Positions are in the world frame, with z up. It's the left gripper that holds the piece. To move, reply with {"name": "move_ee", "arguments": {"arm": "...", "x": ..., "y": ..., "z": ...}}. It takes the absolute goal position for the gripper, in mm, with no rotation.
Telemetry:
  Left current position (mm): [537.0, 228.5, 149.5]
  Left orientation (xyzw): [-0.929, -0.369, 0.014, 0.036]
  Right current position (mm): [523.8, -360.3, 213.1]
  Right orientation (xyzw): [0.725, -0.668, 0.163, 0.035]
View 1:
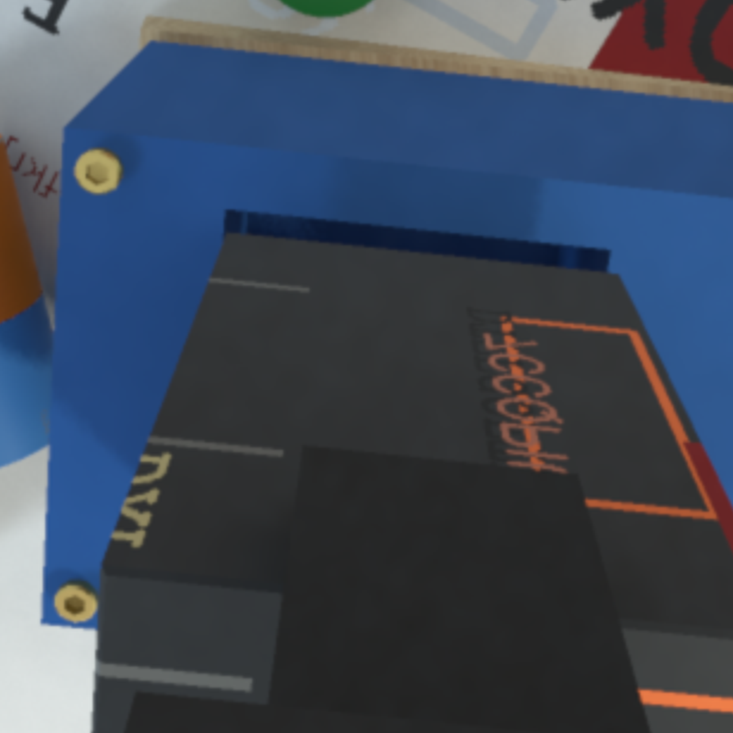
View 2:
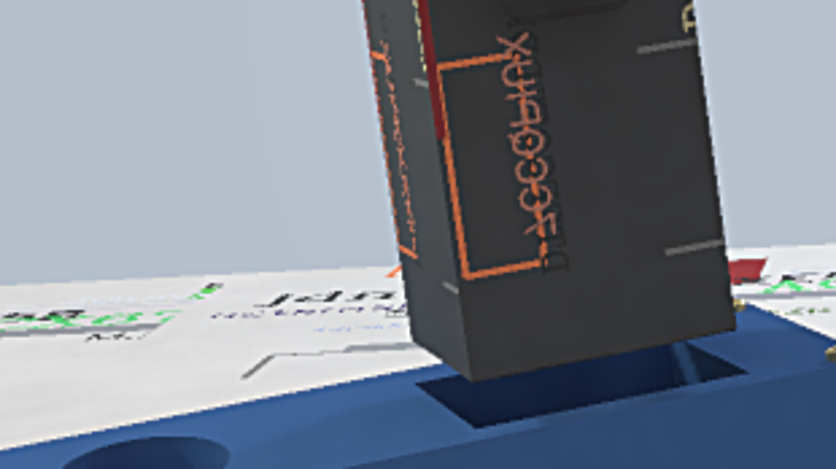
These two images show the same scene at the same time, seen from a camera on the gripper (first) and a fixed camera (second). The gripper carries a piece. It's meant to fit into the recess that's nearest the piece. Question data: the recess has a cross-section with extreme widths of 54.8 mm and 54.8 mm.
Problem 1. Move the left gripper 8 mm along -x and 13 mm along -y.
{"name": "move_ee", "arguments": {"arm": "left", "x": 529.0, "y": 215.5, "z": 149.5}}
